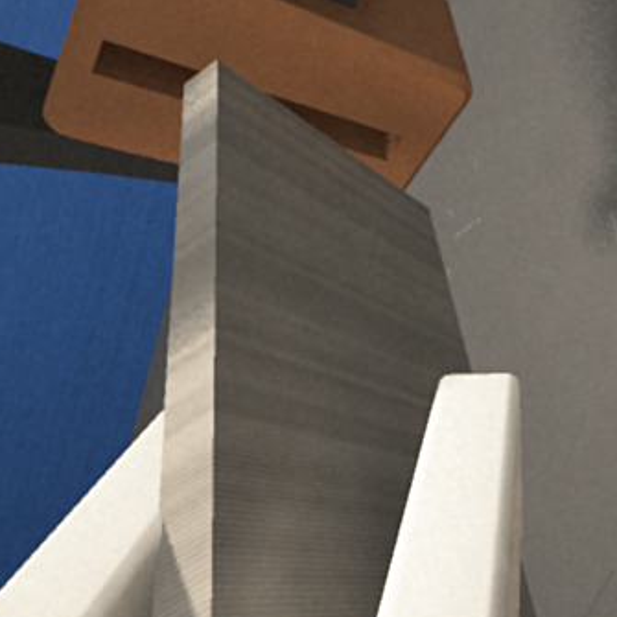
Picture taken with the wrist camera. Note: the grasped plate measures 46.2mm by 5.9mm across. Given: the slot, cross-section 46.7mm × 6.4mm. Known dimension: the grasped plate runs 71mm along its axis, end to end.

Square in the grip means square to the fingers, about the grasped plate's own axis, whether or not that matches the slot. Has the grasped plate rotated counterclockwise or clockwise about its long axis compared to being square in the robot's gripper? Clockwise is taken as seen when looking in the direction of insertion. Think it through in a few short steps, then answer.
Across its tip, its midline runs from [311, 165] to [340, 145]
Square in the fingers, that would run from [306, 159] to [345, 151]
So it's rolled about 29° counterclockwise
Final answer: counterclockwise
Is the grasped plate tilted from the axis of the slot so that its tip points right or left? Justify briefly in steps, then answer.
Tip at [326, 155]
50 mm back along its center line: [369, 466]
If it were straight, that would be at [337, 468]
The difference has a component of 33.0 px right
At about 9.6 px/mm, that's 33.0 / 9.6 = 3.4 mm
Its back end leans asin(3.4 / 50) = 4° that way, so its tip points left
Final answer: left
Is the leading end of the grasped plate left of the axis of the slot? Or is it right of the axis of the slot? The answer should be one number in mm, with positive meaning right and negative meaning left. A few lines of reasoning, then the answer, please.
Tip at [326, 155], slot at [264, 108]
Gap along the axis ≈ 9.8 mm
Pushed straight in, it lands at [324, 116]
Its miss has a component of 60.0 px right
Scale that way ≈ 6.49 px/mm
Offset = 60.0 / 6.49 = 9.2 mm
Final answer: 9.2
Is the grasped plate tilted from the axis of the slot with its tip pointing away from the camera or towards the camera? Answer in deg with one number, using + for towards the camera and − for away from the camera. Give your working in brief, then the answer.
Tip at [326, 155]
50 mm back along its center line: [369, 466]
If it were straight, that would be at [337, 468]
The difference has a component of 3.8 px away from the camera
At about 4.01 px/mm, that's 3.8 / 4.01 = 0.9 mm
Its back end leans asin(0.9 / 50) = 1° that way, so its tip points towards the camera
Final answer: 1
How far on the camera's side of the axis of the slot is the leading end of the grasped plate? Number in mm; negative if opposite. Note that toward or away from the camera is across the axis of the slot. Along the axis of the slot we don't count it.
-1.1
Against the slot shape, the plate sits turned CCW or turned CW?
CW
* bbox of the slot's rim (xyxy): [91, 39, 403, 161]
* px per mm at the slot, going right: 6.7
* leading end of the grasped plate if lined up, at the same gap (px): [262, 149]
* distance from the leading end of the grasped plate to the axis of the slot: 9.3 mm
